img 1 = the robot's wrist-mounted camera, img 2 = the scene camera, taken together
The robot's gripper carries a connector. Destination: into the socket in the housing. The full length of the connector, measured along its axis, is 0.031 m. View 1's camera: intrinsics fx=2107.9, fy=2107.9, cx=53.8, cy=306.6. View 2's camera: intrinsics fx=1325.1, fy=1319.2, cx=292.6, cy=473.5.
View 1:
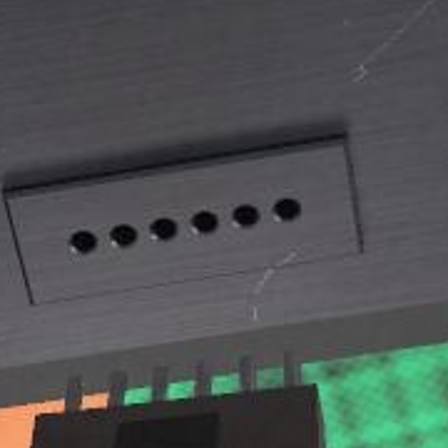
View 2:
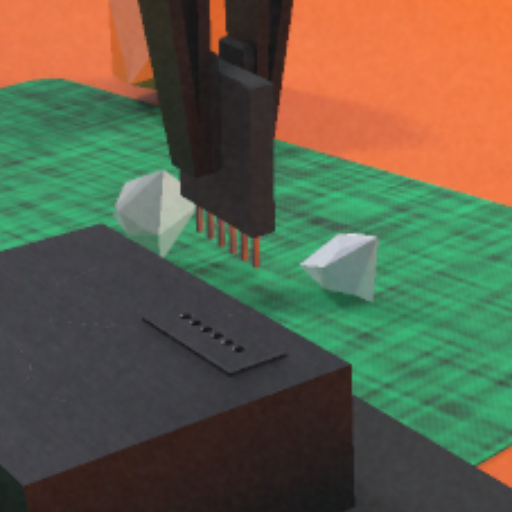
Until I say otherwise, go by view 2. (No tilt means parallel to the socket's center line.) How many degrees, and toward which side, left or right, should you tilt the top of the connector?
2 degrees, left
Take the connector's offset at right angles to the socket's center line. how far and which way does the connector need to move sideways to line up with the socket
3.8 mm left
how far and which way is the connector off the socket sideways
3.8 mm right
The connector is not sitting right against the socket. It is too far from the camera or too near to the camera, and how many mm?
Too far from the camera, by 1.0 mm.
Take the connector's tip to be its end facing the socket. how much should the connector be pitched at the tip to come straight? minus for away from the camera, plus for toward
+3°
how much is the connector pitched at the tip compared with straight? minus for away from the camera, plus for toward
-3°
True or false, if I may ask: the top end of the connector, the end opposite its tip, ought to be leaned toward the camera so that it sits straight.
False
